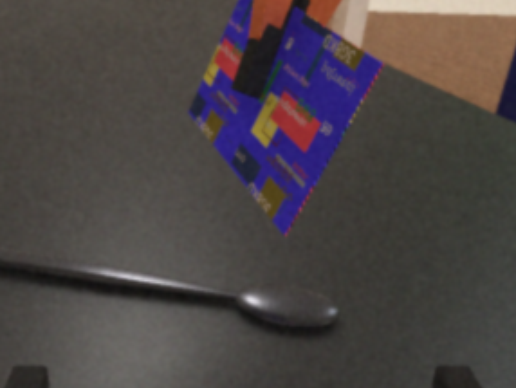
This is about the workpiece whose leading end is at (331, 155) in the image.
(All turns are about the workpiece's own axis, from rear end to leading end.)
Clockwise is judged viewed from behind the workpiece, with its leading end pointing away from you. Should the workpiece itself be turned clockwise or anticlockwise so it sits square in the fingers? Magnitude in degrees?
3° anticlockwise

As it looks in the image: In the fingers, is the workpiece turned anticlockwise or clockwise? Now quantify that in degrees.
3° anticlockwise

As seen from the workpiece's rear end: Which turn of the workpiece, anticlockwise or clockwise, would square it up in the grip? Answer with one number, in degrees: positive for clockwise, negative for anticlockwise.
-3

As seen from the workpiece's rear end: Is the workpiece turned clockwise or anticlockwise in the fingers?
clockwise
